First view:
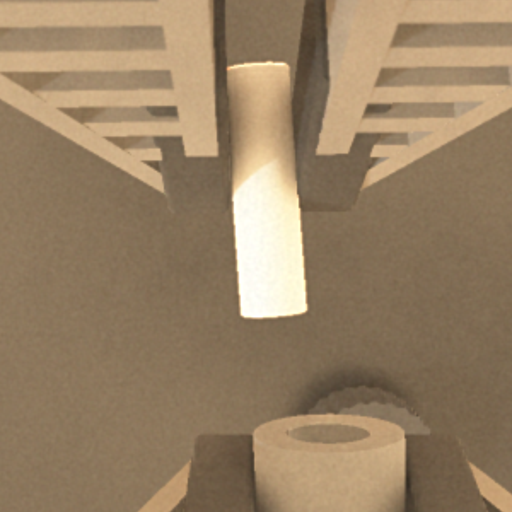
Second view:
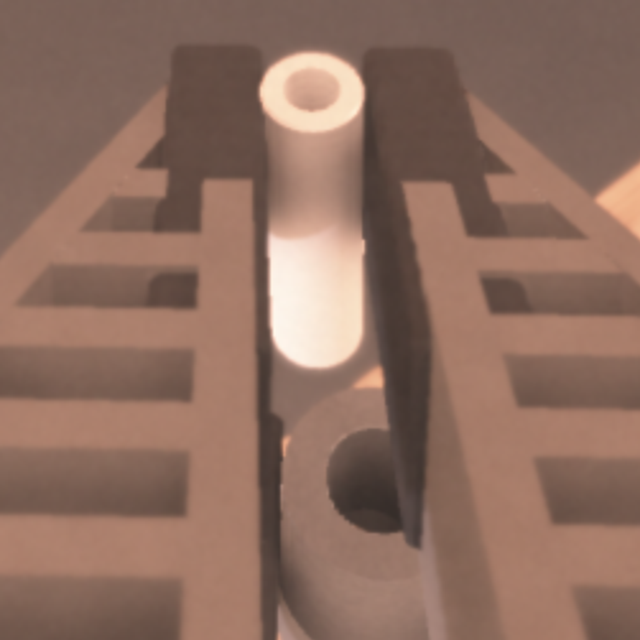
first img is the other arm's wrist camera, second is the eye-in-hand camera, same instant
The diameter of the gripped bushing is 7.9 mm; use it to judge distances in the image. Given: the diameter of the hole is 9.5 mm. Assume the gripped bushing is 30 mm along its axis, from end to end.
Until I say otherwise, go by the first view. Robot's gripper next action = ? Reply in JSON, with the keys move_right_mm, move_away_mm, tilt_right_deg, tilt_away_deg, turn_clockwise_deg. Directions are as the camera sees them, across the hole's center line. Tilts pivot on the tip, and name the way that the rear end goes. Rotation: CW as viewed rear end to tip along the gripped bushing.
{"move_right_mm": 6.3, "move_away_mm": -5.7, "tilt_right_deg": 3, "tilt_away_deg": -1, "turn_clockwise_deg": 0}
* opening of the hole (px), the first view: (328, 431)
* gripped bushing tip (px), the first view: (274, 312)
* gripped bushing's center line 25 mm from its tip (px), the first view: (259, 106)
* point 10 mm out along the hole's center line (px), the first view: (327, 345)
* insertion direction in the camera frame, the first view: [0.01, 1.00, 0.03]
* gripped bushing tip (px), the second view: (317, 326)
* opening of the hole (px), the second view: (379, 478)
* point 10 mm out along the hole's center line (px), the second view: (387, 415)
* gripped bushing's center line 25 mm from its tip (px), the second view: (312, 131)
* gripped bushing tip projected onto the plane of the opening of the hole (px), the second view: (310, 410)
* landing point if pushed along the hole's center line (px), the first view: (275, 420)
